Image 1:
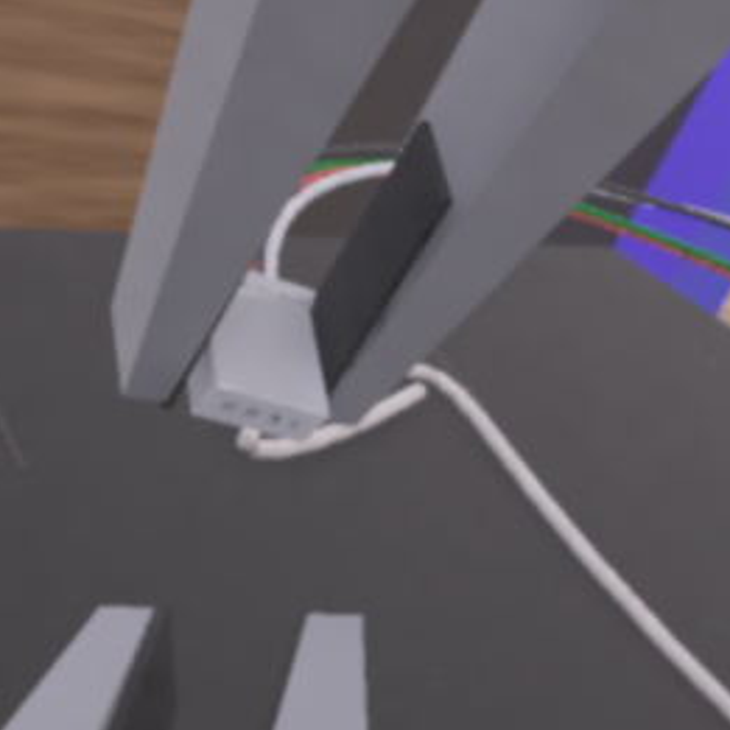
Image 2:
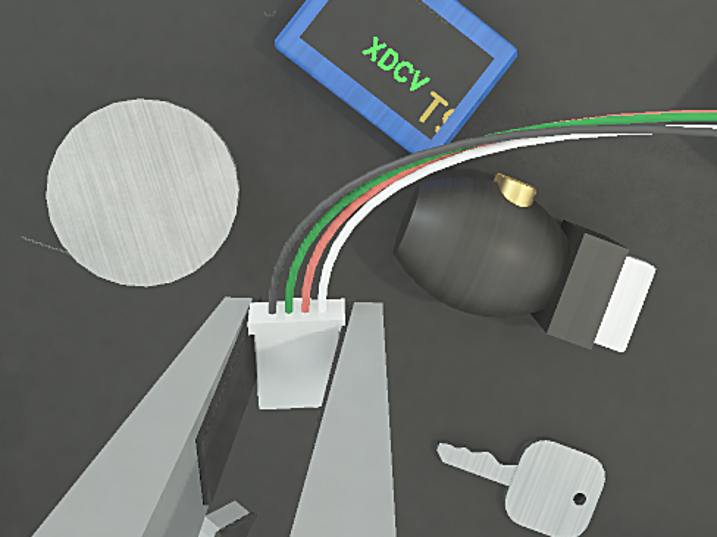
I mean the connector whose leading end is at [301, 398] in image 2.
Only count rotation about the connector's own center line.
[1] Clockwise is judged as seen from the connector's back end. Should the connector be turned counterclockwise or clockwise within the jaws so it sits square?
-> Clockwise
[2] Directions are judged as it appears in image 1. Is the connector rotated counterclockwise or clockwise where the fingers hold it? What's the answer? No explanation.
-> Clockwise
